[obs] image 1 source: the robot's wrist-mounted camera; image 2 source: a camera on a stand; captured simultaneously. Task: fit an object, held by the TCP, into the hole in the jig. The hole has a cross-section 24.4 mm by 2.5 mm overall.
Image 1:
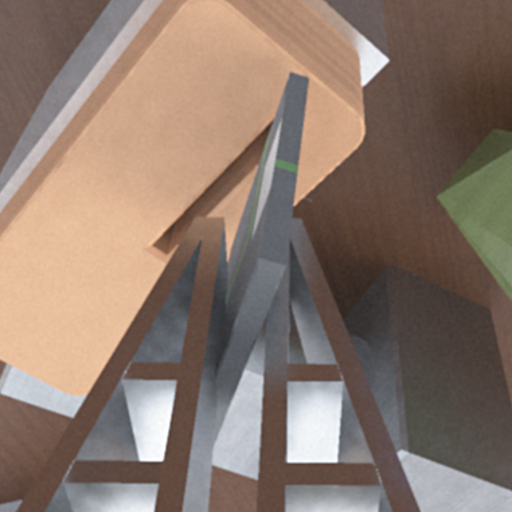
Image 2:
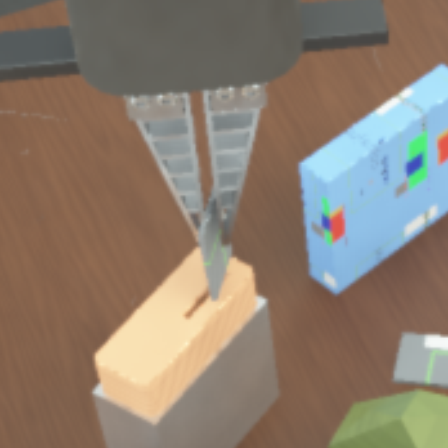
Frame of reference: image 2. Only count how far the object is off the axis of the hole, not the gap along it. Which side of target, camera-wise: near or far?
Far.
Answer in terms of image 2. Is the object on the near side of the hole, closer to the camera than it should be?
No
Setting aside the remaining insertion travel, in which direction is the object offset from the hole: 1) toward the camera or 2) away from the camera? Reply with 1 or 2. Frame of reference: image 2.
2
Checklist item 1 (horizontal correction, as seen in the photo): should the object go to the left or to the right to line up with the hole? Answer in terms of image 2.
Left
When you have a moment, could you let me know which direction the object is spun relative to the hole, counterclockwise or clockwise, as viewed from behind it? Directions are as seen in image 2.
Counterclockwise
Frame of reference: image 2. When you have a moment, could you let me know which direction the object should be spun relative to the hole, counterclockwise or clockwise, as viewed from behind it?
Clockwise
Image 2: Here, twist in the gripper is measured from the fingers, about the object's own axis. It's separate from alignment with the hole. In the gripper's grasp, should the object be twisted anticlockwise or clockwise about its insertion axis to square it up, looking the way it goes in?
Anticlockwise
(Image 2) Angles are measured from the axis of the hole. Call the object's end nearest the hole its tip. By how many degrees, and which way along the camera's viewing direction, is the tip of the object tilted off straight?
2° toward the camera
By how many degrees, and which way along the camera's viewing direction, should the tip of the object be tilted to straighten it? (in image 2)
2° away from the camera
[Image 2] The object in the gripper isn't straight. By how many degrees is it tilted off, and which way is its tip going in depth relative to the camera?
2°, tip toward the camera
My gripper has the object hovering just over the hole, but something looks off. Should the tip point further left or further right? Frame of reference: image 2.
Further left.
